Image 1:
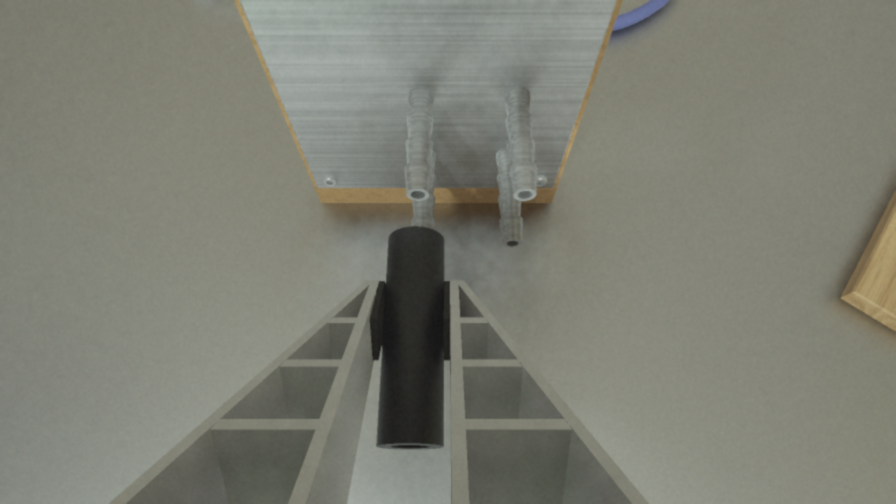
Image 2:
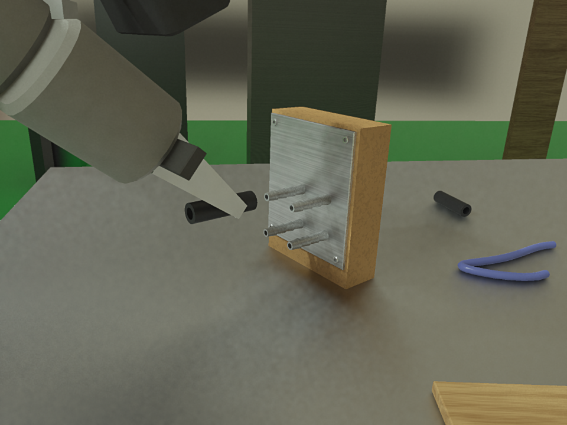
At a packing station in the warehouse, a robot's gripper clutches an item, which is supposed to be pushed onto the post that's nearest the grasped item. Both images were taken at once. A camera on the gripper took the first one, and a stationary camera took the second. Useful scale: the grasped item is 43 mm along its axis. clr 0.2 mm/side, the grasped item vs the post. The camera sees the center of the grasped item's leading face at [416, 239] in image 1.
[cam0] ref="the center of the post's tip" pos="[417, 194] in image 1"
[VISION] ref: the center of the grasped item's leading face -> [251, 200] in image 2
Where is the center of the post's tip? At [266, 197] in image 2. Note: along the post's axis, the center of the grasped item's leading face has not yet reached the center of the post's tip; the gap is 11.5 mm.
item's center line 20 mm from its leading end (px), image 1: [413, 326]
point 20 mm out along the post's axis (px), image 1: [415, 274]
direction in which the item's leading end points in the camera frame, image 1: [0.00, -0.90, 0.44]
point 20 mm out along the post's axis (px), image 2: [240, 202]
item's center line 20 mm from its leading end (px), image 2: [224, 206]
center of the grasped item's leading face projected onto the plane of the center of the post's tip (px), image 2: [266, 197]
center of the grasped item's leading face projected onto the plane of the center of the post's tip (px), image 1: [417, 194]
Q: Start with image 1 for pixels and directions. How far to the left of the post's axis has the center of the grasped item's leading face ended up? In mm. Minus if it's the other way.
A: 0.0
